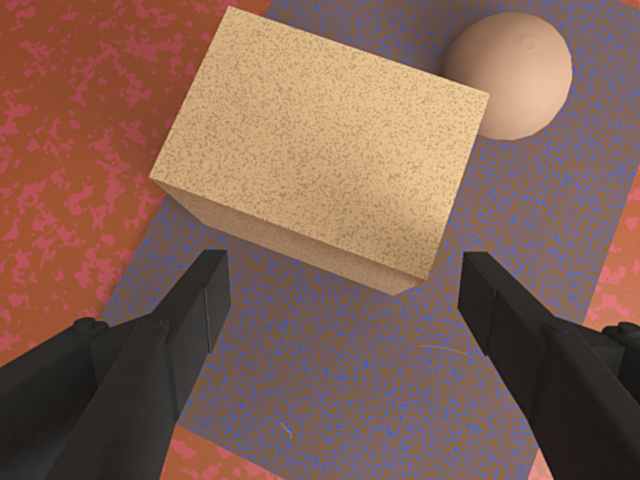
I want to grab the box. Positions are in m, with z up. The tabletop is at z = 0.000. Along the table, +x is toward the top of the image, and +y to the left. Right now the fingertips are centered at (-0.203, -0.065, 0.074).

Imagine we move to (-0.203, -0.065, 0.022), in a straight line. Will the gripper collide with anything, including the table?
No.

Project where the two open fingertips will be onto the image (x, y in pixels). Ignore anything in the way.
(252, 290) and (427, 291)

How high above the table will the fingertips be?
0.022 m

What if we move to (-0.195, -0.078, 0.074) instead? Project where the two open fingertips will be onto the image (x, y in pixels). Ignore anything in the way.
(265, 255) and (494, 257)

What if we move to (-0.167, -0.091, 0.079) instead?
(304, 175) and (532, 176)

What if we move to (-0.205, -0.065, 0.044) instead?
(244, 291) and (438, 293)

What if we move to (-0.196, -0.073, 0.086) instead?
(245, 252) and (492, 253)

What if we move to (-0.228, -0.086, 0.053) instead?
(293, 348) and (502, 350)

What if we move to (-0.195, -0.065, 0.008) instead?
(256, 275) and (419, 276)

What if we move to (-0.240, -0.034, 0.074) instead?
(132, 387) and (372, 390)

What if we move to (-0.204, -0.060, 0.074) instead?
(215, 282) and (446, 284)
